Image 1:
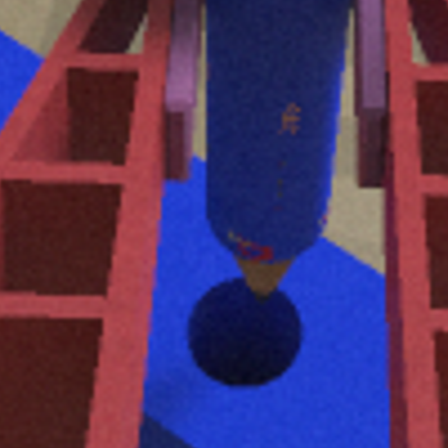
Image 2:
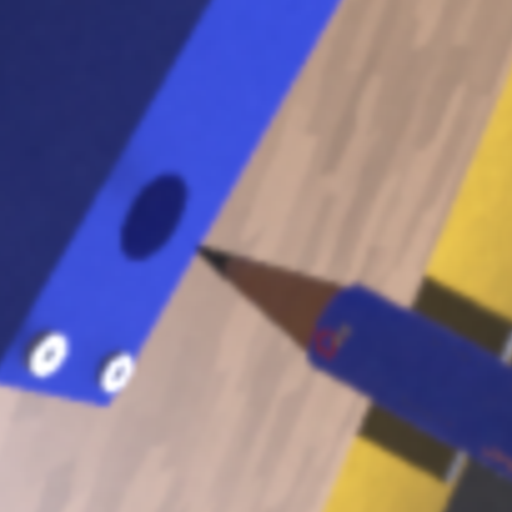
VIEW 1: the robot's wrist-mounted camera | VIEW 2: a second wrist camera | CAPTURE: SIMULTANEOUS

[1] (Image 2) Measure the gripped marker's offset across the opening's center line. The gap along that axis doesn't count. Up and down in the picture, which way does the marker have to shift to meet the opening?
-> Up
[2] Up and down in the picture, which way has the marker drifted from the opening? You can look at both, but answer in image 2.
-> Down
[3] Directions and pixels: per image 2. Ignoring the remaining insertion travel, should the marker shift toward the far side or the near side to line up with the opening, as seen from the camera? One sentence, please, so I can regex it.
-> It should shift toward the near side.
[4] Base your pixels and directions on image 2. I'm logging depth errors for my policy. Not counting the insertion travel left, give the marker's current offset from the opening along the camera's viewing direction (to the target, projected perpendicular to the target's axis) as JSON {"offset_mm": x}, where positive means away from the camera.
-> {"offset_mm": 2}
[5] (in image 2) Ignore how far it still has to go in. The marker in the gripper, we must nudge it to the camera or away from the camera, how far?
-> To the camera, 2 mm.
